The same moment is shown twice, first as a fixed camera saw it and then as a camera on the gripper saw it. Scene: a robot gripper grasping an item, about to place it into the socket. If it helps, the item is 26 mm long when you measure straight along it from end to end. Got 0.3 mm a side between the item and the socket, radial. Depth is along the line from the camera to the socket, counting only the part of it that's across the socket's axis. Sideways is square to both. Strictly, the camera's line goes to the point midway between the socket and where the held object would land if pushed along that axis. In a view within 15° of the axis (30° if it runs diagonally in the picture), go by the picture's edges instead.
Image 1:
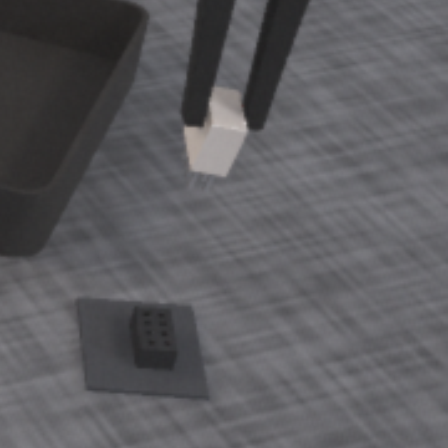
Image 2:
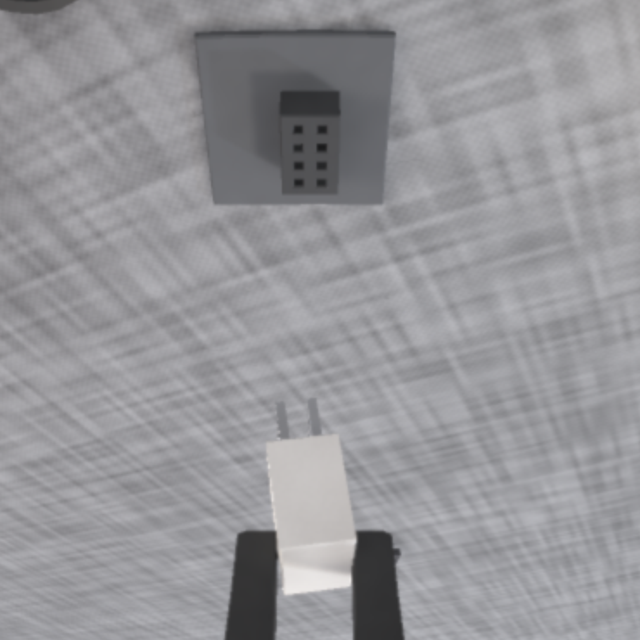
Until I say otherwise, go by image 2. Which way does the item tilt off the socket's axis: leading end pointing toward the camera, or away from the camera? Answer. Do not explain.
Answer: Toward
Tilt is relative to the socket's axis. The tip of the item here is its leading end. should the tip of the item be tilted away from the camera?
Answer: yes
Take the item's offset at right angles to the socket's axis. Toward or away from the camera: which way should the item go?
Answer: Toward the camera
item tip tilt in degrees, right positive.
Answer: -8
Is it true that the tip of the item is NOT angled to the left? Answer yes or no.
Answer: no
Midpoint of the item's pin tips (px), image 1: (194, 173)
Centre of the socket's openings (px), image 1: (156, 327)
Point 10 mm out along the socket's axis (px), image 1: (162, 305)
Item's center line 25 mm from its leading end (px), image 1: (224, 109)
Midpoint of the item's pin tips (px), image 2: (296, 425)
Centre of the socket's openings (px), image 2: (309, 157)
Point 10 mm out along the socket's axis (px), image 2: (309, 188)
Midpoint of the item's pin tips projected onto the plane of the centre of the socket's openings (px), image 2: (300, 165)
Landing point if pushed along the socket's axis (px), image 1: (150, 331)
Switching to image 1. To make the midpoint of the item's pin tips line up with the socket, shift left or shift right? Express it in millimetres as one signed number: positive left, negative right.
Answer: -1
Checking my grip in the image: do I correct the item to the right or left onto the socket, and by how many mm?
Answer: Right, 1 mm
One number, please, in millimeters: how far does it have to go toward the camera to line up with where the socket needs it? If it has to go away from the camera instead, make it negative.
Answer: -3 mm
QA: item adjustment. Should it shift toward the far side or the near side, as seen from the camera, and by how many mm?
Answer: Far side, 3 mm
